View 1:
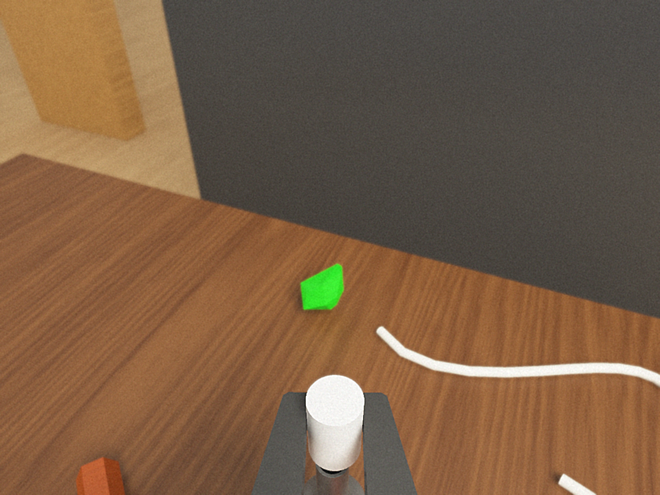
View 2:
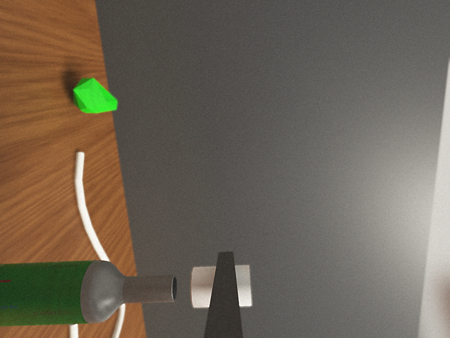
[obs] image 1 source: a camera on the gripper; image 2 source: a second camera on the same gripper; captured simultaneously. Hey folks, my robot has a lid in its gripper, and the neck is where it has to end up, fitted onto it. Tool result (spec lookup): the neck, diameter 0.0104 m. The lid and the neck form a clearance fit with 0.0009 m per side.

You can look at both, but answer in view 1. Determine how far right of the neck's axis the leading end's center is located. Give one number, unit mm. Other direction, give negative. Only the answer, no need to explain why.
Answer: 0.6
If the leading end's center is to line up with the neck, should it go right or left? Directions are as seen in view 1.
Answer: Left
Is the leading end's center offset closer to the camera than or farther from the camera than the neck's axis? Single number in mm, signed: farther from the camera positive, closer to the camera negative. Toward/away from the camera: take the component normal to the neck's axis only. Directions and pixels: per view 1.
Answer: 0.5
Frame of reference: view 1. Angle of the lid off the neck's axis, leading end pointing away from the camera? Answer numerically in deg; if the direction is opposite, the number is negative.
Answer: 0
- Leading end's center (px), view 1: (334, 445)
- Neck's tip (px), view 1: (332, 460)
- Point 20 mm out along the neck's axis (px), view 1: (332, 423)
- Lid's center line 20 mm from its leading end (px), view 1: (334, 406)
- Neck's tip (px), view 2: (174, 287)
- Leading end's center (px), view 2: (193, 287)
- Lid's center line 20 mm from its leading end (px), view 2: (242, 285)
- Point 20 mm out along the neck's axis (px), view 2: (223, 286)
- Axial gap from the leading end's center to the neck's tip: 7.7 mm
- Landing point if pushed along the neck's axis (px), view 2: (175, 287)
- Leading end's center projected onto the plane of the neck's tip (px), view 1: (334, 458)
